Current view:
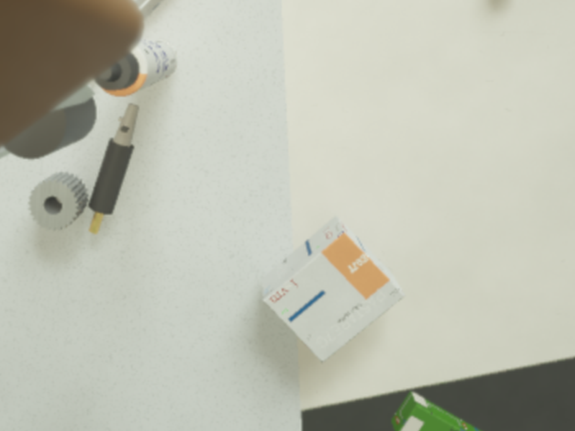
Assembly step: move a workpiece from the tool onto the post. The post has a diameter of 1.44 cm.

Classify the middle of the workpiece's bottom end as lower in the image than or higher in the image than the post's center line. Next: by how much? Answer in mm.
7.8 mm lower
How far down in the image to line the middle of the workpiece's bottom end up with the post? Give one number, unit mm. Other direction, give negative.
-7.8
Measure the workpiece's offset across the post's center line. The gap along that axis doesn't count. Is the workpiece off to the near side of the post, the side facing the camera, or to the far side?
far
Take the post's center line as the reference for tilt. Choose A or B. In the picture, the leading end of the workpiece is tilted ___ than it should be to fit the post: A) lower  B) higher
A
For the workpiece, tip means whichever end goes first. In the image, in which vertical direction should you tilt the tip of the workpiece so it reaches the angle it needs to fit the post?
Up
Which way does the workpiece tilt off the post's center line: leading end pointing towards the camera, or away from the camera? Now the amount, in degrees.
1° towards
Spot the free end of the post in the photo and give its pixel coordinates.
(104, 72)
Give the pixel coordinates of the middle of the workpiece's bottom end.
(65, 111)
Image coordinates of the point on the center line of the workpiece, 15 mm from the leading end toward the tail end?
(49, 116)
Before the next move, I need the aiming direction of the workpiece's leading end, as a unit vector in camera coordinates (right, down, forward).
[0.16, -0.09, 0.98]
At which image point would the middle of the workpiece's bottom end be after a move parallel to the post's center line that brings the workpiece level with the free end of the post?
(71, 109)
